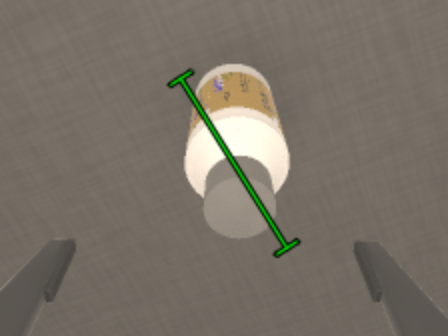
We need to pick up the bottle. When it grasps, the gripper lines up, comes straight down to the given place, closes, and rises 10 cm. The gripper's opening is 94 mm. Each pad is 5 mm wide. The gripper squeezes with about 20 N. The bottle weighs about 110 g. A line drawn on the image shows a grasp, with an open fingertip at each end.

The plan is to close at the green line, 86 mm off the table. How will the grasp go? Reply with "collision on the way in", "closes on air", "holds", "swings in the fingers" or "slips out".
holds
